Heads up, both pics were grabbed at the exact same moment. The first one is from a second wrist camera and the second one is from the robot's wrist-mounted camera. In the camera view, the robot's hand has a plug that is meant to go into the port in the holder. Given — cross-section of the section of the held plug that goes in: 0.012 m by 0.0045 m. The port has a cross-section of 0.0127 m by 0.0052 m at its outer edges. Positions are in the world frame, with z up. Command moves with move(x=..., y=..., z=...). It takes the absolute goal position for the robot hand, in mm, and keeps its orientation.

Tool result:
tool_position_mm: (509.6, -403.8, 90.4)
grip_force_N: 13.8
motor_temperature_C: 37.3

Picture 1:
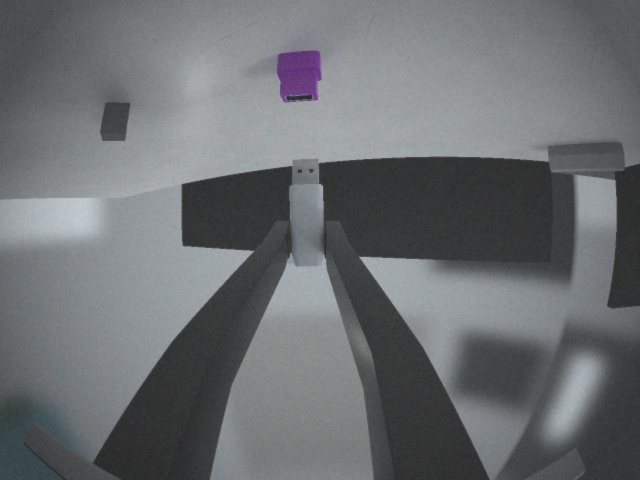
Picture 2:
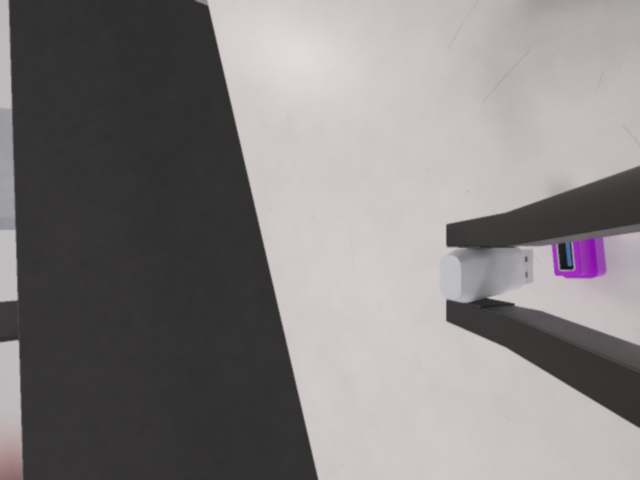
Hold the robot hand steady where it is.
move(x=509.6, y=-403.8, z=90.4)
